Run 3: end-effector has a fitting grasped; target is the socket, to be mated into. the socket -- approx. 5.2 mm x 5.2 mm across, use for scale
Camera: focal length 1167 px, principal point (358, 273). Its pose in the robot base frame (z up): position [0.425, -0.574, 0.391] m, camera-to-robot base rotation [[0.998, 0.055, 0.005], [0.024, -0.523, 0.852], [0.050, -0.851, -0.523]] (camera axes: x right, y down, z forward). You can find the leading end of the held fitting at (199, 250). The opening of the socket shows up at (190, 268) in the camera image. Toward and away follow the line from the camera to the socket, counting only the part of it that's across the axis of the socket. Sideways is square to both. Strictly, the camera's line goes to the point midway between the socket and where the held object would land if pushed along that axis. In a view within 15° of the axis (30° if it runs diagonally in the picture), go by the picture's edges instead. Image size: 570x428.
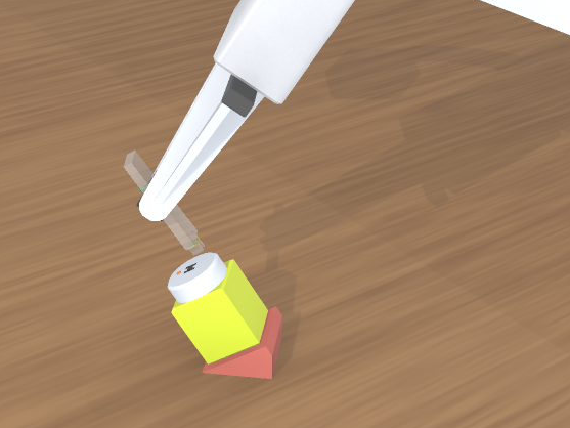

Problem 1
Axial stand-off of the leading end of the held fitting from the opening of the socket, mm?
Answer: 1.9 mm
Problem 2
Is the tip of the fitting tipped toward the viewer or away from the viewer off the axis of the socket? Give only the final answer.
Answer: Away
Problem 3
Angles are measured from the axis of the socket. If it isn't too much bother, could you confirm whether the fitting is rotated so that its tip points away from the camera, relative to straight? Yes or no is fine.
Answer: Yes
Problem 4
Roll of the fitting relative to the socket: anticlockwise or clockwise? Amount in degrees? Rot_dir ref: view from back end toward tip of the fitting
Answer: Can't tell exactly from this view: somewhere between 8° clockwise and 34° anticlockwise. I'd look again from closer, or from another side.
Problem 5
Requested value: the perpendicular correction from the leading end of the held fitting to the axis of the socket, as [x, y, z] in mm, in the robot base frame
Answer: [-3.4, -8.9, -1.7]
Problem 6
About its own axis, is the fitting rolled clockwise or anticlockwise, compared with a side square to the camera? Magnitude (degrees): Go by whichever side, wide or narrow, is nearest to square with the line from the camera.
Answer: Hard to tell from this view: probably between 59° clockwise and 16° clockwise. A closer look or another angle would help.
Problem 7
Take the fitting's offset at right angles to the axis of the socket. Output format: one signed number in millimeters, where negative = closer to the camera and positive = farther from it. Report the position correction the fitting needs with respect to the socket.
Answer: -6.6
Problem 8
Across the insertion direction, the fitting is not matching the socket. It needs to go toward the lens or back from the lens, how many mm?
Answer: Toward the lens, 6.6 mm.
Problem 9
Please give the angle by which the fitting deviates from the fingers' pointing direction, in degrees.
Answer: 65°
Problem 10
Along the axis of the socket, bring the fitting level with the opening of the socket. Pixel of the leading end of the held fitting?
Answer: (201, 253)
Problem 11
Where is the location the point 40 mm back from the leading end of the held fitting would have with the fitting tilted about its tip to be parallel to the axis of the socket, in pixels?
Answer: (145, 171)
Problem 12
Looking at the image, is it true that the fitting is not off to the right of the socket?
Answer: No
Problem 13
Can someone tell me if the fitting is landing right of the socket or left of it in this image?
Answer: It's landing right of it.
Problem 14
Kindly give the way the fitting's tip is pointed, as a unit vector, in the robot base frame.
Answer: [0.52, 0.07, -0.85]
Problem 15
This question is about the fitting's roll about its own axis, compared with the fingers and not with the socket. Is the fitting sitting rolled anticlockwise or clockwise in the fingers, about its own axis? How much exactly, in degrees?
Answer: Unclear from this view: probably between 17° clockwise and 26° anticlockwise. A closer look or another angle would help.
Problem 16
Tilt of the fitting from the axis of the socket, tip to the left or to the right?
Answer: Right
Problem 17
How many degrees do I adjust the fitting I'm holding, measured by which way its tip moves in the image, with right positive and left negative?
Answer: -3°
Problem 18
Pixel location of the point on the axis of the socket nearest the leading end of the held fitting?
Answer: (187, 264)
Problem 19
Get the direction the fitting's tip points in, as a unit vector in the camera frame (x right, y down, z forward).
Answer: [0.48, 0.71, 0.51]
